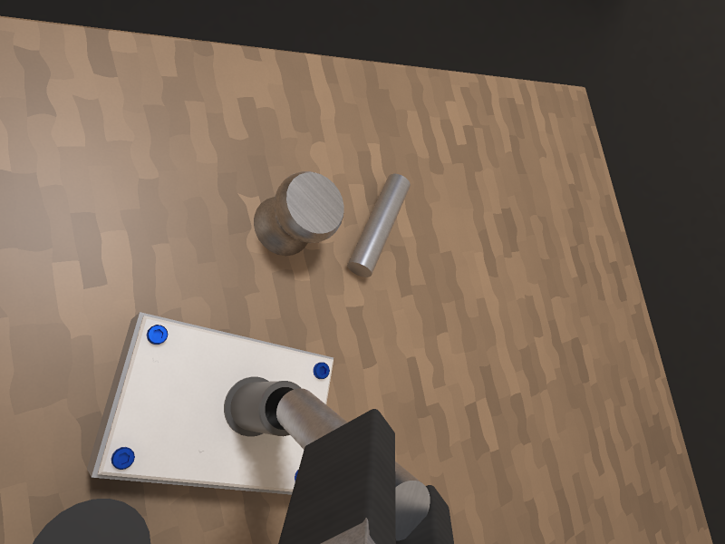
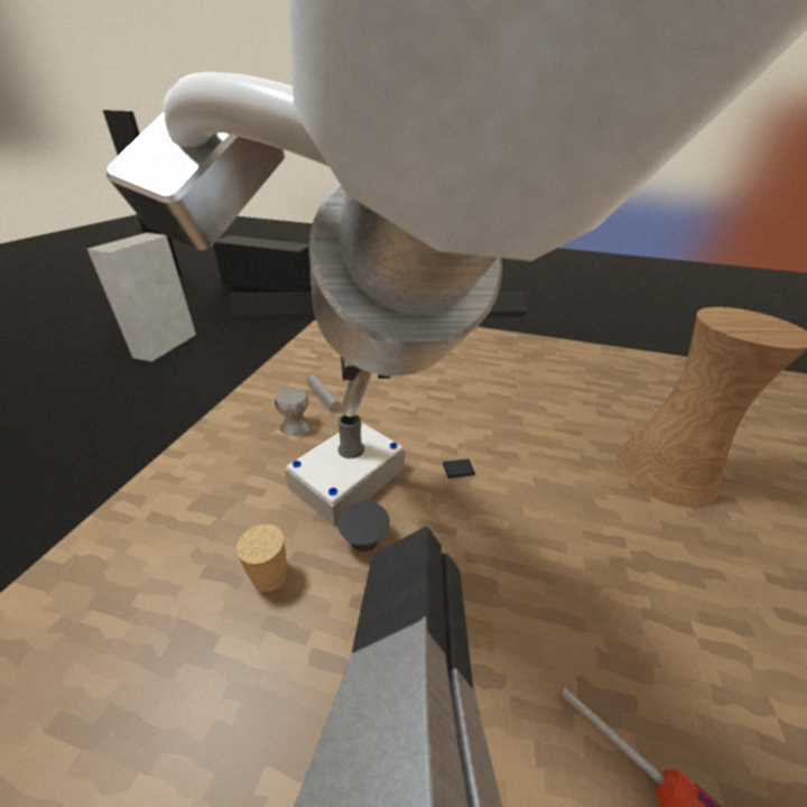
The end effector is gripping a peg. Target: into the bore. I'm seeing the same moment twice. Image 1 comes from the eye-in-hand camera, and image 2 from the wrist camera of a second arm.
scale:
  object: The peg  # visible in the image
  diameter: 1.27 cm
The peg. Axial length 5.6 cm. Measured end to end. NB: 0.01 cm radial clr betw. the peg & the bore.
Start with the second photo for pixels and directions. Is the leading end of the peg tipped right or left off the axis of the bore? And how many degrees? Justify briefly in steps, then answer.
Leading end at (348,409)
30 mm back along its center line: (359,380)
If it were straight, that would be at (346,373)
The difference has a component of 12.0 px right
At about 1.51 px/mm, that's 12.0 / 1.51 = 7.9 mm
Its rear end leans asin(7.9 / 30) = 15° that way, so its leading end points left
Answer: left, 15 degrees

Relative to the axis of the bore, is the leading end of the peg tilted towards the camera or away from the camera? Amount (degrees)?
away, 12 degrees
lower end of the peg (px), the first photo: (296,409)
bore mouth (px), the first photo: (284,408)
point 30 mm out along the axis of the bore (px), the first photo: (329,411)
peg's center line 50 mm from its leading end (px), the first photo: (389,495)
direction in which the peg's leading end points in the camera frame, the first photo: [-0.50, -0.13, 0.85]
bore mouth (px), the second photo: (349,419)
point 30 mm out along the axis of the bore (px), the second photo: (347,385)
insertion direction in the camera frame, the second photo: [-0.03, 0.81, 0.58]
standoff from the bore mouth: 9.1 mm
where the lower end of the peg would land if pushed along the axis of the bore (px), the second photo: (349,419)
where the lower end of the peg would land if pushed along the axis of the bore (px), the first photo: (284,408)
